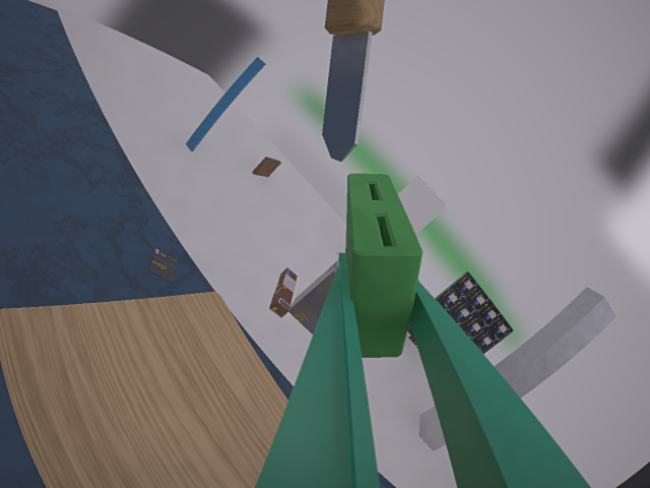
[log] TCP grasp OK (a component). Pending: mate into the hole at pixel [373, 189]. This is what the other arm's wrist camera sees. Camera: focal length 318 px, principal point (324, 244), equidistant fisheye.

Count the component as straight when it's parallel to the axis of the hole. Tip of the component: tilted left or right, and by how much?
Left by 6°

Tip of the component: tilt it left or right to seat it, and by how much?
Right by 6°

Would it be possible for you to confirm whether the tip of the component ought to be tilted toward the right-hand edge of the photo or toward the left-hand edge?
It ought to be tilted toward the right-hand edge.

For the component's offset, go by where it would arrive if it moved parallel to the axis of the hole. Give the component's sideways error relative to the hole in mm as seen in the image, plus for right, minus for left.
-14.8 mm

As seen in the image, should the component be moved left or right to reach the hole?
Right

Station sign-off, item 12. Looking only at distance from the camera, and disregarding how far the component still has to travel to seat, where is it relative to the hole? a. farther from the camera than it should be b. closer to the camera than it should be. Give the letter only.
b

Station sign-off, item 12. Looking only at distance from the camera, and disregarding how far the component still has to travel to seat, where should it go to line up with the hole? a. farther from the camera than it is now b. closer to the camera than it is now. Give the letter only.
a

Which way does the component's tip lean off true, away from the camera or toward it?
Toward

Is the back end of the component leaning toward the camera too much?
No

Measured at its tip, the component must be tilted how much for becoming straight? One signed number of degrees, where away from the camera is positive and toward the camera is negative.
+3°
